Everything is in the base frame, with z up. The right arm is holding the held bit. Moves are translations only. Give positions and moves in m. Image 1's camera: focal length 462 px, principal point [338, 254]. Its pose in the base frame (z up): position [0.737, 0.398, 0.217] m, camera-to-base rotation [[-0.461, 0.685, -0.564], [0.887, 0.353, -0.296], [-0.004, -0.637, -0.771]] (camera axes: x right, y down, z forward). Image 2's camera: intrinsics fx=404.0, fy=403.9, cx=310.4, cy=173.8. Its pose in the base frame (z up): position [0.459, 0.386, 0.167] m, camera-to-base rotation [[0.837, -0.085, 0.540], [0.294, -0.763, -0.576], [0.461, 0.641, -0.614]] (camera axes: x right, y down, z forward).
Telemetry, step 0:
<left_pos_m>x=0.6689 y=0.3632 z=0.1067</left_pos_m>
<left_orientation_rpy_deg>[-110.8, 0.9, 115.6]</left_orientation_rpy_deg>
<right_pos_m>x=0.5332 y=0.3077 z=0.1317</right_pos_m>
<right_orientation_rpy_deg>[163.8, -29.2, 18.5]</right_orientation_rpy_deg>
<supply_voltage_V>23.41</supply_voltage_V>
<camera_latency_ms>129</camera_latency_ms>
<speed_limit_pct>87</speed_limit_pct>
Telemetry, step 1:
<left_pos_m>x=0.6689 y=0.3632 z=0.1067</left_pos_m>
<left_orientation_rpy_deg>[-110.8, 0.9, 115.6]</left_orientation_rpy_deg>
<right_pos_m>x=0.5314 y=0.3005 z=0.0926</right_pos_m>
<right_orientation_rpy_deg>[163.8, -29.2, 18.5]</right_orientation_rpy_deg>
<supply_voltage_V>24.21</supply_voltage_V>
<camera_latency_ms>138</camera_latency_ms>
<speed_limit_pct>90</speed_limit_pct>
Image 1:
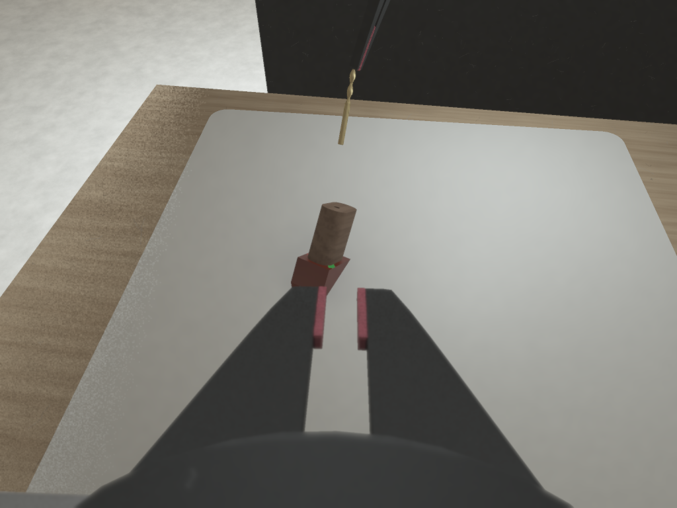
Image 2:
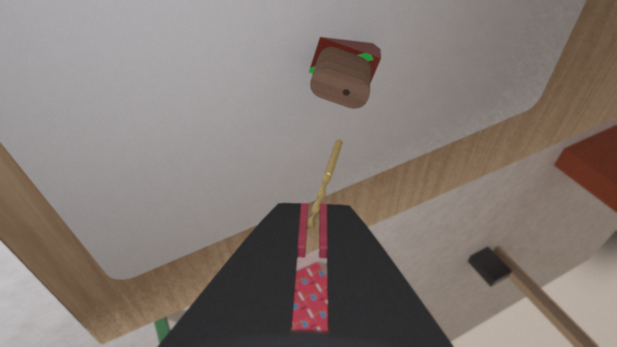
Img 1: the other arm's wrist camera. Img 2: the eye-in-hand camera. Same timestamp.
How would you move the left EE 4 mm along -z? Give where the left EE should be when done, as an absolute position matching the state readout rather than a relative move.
x=0.6689 y=0.3632 z=0.1027
